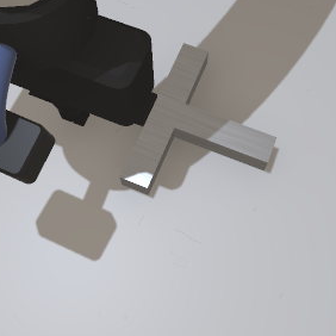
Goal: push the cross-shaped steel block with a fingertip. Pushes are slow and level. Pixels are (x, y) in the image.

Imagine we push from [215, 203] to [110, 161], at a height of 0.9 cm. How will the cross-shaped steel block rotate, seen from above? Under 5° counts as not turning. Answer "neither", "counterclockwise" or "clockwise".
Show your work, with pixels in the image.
In the image, it goes mostly left.
The center of mass is at [166, 115].
The push's line passes below the center of mass.
Pushing left, below the center of mass, turns it clockwise.
Answer: clockwise
